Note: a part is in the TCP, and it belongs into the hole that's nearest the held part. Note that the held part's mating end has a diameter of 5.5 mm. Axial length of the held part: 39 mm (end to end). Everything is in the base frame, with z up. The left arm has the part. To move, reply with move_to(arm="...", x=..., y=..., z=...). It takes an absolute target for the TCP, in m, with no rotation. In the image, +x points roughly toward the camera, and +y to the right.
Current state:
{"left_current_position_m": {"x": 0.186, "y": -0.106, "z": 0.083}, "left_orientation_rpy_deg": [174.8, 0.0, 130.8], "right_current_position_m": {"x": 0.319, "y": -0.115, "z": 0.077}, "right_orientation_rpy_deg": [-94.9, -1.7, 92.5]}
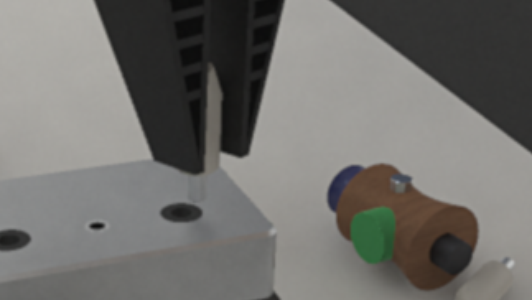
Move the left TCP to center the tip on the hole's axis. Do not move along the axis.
move_to(arm="left", x=0.186, y=-0.110, z=0.083)
